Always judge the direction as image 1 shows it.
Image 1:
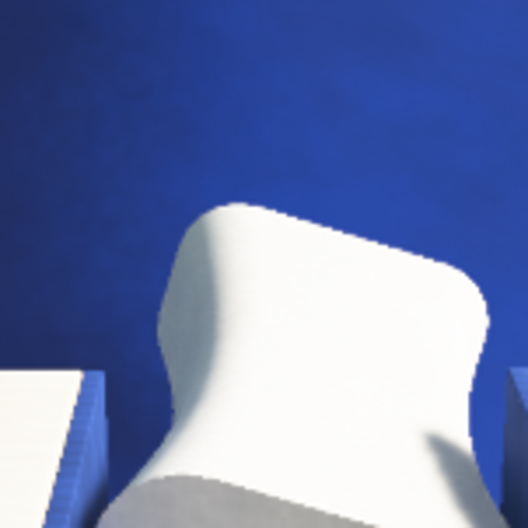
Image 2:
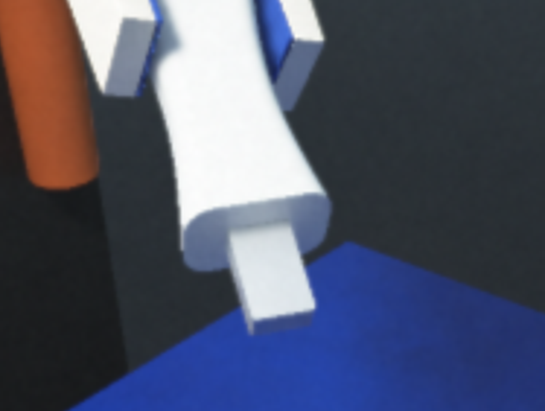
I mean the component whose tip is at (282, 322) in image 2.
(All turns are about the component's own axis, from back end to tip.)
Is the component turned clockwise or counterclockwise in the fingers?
clockwise
